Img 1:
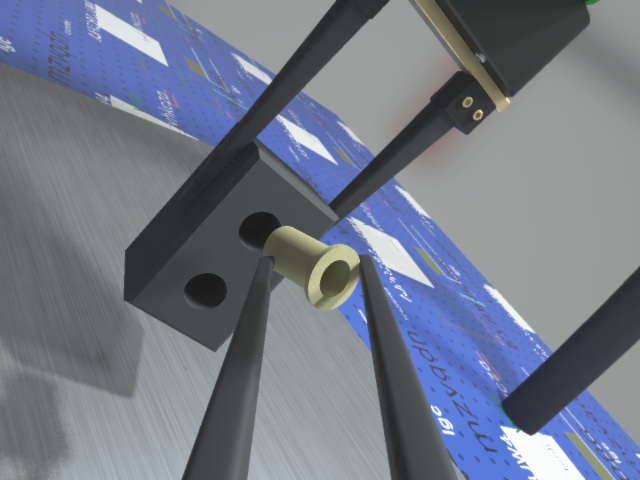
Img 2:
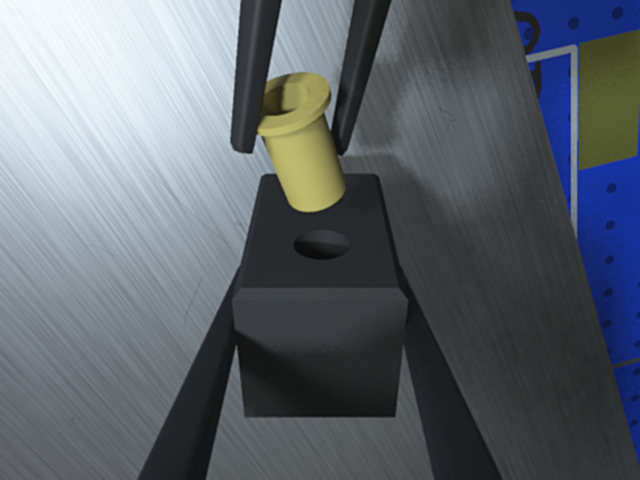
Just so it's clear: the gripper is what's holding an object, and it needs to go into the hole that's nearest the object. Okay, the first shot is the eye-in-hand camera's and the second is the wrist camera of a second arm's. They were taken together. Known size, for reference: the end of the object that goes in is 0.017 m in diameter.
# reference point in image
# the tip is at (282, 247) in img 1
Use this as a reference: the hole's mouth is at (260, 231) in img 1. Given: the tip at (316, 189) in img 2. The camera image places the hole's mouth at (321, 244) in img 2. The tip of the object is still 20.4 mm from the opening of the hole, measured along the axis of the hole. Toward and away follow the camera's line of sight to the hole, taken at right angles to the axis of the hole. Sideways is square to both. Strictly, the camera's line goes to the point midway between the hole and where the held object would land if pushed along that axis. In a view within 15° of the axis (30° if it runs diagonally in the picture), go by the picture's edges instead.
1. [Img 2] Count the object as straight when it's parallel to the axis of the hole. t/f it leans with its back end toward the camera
true
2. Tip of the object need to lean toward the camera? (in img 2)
Yes
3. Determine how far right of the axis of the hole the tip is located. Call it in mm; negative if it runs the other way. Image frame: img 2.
-2
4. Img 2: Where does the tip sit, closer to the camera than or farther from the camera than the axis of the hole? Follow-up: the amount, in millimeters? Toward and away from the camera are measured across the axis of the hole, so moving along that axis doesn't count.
Closer, 4 mm
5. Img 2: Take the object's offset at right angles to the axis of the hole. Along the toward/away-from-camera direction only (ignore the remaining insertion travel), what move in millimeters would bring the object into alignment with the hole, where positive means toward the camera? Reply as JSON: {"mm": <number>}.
{"mm": -4}
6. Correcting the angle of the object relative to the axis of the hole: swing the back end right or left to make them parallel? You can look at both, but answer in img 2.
Right
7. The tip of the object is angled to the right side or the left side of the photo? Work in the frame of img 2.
It is angled to the right side.
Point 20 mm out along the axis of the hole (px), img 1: (271, 253)
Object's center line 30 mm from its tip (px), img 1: (335, 278)
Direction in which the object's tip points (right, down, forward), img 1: [-0.64, -0.33, 0.70]
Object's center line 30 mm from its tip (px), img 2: (283, 99)
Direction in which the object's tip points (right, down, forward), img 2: [0.26, 0.66, 0.71]
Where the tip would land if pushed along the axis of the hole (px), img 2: (316, 251)
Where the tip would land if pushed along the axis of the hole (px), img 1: (270, 226)
